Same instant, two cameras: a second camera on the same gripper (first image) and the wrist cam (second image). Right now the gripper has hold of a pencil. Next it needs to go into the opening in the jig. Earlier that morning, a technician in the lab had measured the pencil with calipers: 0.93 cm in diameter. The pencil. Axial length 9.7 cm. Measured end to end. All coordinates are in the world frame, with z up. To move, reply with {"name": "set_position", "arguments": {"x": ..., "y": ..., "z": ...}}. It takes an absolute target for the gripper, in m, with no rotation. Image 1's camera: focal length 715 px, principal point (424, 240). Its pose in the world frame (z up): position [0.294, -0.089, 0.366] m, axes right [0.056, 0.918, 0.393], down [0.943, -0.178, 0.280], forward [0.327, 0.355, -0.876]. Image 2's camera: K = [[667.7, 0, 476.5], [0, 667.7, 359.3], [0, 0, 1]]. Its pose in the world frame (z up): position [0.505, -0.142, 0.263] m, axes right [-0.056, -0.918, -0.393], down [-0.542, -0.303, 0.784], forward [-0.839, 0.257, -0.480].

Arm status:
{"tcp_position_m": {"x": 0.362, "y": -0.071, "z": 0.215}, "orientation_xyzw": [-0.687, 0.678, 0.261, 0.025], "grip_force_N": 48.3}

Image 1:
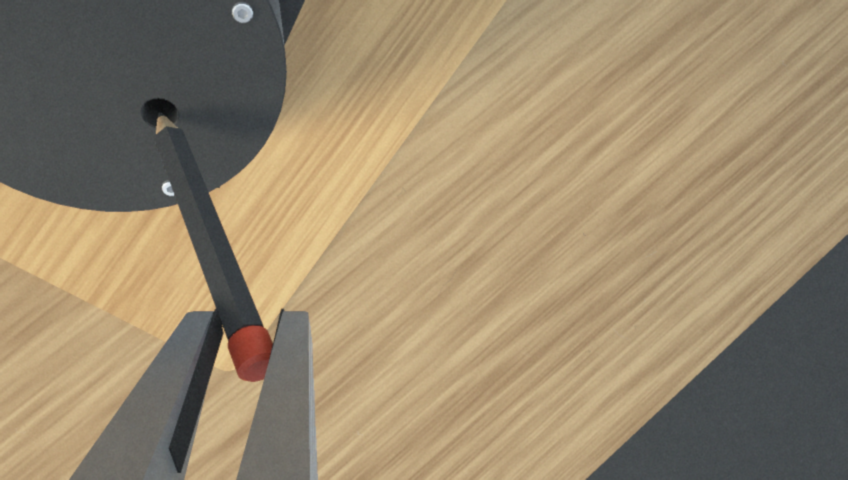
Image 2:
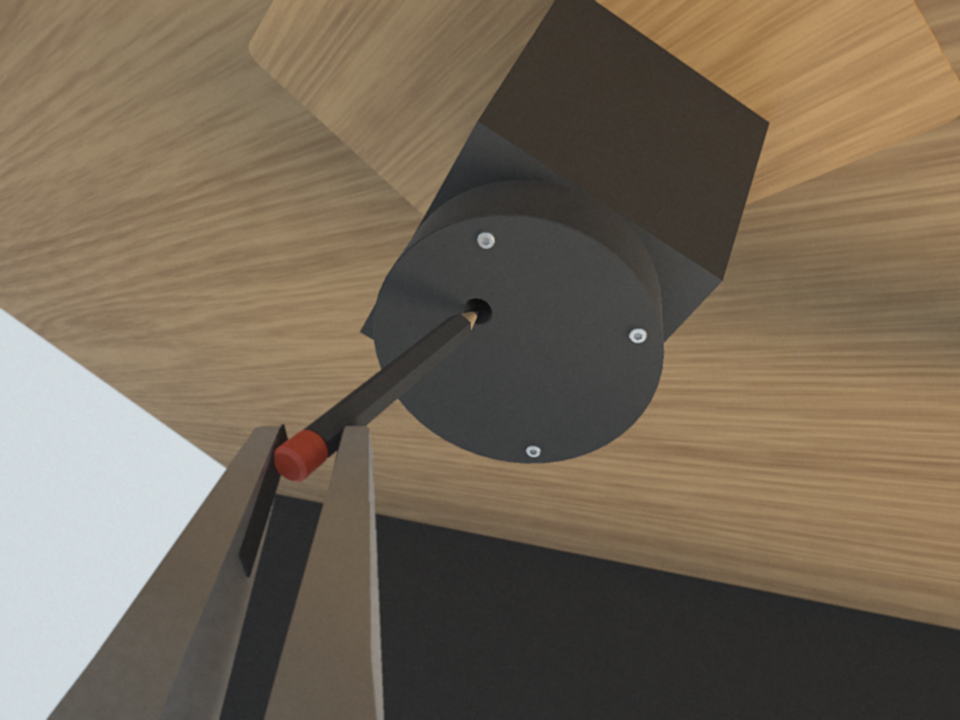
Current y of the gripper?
-0.071 m

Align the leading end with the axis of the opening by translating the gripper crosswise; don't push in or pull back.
{"name": "set_position", "arguments": {"x": 0.362, "y": -0.071, "z": 0.215}}

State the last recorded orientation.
[-0.687, 0.678, 0.261, 0.025]
